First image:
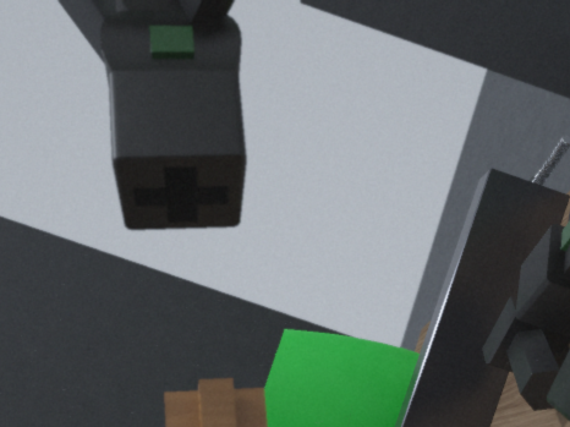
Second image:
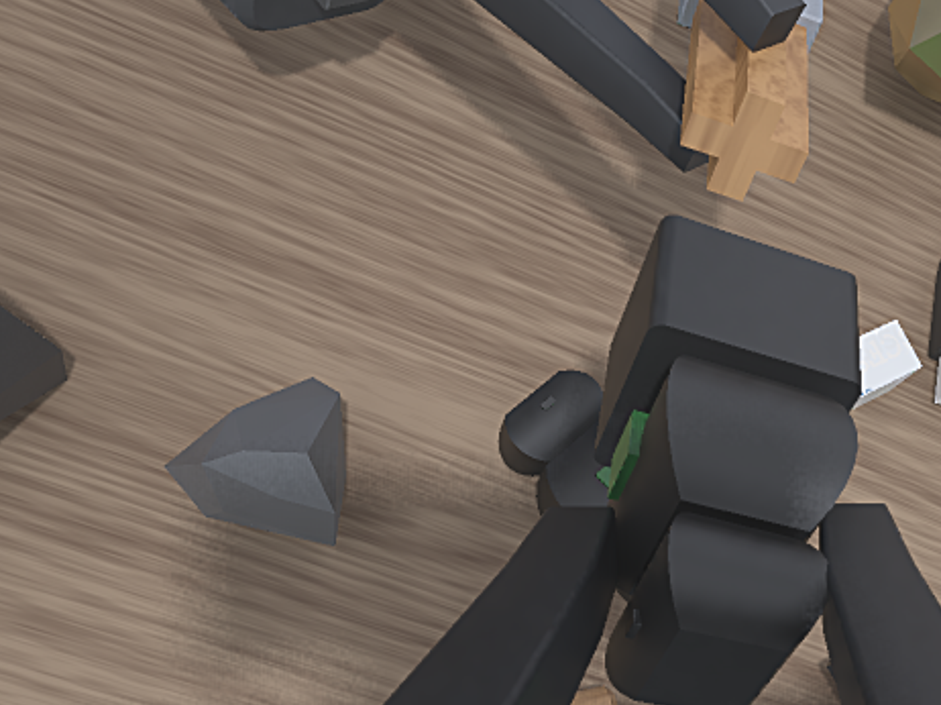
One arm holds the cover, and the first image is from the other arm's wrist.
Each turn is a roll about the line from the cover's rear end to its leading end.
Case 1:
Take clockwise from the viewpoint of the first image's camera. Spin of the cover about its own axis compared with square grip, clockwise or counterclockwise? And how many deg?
23° counterclockwise
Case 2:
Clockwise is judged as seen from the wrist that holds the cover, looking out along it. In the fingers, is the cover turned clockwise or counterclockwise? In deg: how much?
23° clockwise
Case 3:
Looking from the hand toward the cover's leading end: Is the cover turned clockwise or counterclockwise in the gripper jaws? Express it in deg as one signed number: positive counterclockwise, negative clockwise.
-23
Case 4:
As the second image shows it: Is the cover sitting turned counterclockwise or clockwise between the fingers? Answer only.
Clockwise
